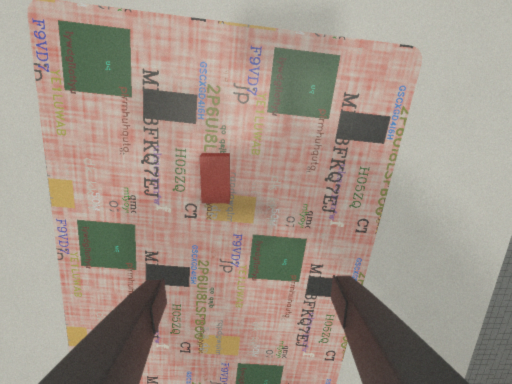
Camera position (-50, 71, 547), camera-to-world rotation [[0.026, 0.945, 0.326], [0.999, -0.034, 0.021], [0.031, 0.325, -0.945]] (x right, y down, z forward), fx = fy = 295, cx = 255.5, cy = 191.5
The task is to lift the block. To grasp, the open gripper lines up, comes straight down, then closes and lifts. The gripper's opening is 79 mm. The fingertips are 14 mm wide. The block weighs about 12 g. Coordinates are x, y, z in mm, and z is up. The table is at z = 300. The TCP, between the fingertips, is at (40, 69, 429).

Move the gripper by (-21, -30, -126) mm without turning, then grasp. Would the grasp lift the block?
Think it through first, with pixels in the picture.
Open fingertips: (165, 177) and (258, 175)
Their height above the table: 3 mm
Way in: clear.
The fingers overlap it by 11 mm from their tips.
Width at the pads: 23 mm
Once gripped, the pads press on it head-on.
Weight: about 12 g
Center of mass: (215, 178), 0 mm horizontally from the middle of where it's gripped
The pads can hold that.
Answer: Yes.

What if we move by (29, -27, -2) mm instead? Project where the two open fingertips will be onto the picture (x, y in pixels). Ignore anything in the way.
(121, 338) and (276, 334)

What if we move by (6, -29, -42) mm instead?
(136, 256) and (265, 253)

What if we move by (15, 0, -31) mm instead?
(182, 278) and (315, 275)

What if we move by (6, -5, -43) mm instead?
(177, 255) and (304, 252)

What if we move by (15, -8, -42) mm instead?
(173, 268) and (299, 265)

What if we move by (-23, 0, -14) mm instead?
(167, 234) and (326, 231)
